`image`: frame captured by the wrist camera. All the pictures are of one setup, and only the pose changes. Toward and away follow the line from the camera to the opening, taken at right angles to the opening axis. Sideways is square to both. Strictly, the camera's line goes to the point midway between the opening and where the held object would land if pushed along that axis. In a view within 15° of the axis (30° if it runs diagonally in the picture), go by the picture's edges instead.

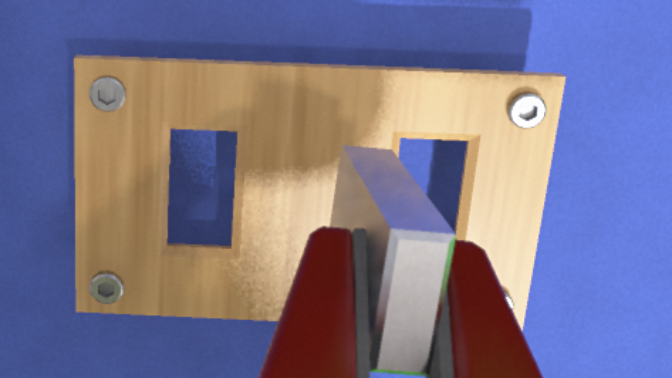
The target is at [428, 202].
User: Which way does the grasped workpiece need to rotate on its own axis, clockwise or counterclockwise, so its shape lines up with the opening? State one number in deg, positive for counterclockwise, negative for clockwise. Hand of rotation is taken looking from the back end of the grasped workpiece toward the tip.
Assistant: 3.5
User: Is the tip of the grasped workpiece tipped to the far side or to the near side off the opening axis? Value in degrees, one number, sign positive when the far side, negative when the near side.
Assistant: 2.1
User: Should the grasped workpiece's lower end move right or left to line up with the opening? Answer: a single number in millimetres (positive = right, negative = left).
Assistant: 10.0

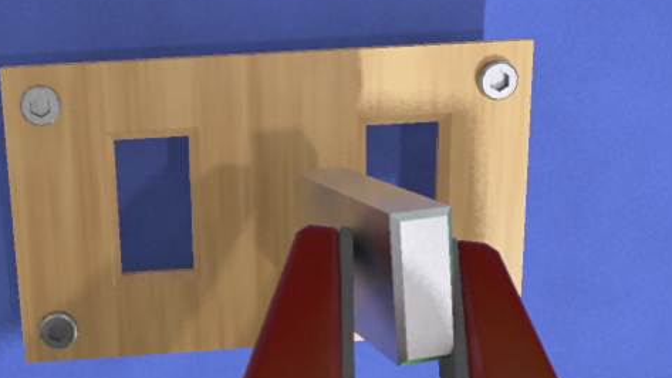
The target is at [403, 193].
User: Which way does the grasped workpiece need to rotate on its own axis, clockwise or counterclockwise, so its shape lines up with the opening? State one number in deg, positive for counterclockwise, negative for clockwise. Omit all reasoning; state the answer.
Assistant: -1.8
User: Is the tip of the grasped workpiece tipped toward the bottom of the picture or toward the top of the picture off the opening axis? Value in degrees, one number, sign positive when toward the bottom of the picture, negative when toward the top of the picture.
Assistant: 6.8
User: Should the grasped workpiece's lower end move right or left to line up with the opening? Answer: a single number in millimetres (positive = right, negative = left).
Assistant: 14.7

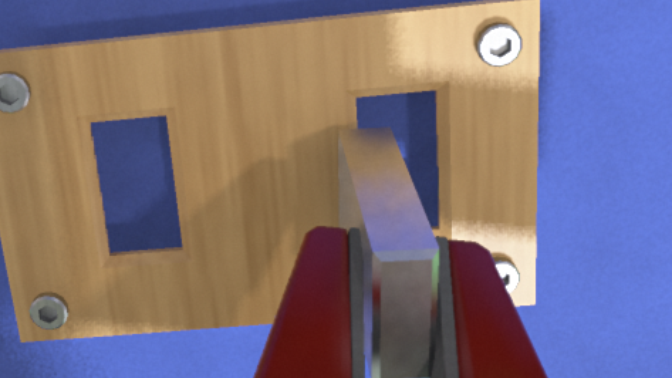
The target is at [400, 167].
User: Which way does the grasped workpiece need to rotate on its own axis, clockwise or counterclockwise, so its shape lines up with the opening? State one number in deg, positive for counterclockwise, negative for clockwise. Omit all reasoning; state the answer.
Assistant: 2.4
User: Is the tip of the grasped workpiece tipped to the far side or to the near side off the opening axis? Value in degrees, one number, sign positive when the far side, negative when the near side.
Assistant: -3.9
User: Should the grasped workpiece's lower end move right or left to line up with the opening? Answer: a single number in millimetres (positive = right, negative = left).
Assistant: 5.5

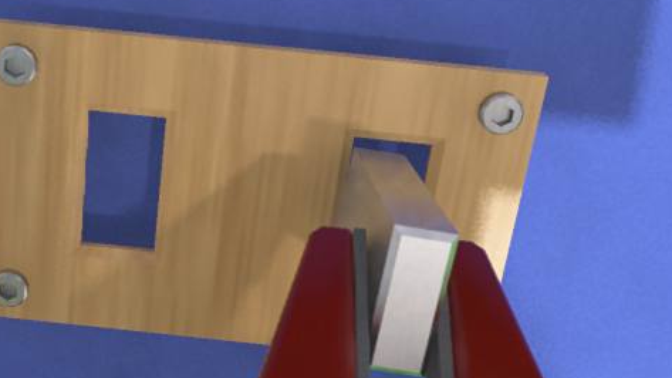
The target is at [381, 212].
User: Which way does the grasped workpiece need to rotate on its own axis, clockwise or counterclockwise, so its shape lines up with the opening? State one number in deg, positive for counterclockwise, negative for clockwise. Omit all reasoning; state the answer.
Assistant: 3.4
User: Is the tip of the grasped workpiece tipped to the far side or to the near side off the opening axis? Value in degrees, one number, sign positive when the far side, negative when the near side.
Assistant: 4.8
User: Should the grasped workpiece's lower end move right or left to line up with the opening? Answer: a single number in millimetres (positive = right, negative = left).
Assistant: 1.9
